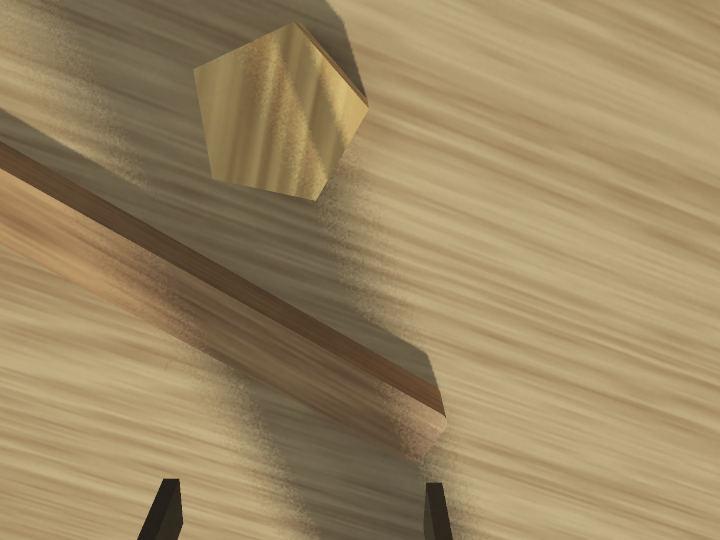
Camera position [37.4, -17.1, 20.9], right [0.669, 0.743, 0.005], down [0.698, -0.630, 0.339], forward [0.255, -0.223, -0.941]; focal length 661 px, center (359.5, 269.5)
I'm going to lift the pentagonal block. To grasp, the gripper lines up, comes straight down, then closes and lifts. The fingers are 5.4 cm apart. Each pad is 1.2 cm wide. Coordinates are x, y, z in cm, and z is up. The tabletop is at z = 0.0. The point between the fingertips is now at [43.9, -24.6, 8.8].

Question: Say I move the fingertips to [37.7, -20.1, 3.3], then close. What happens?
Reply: The fingers miss it, and close on air.

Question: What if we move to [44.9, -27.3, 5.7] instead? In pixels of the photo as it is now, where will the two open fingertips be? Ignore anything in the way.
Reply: [169, 500] and [362, 503]

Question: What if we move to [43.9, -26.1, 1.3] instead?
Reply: [206, 374] and [367, 377]
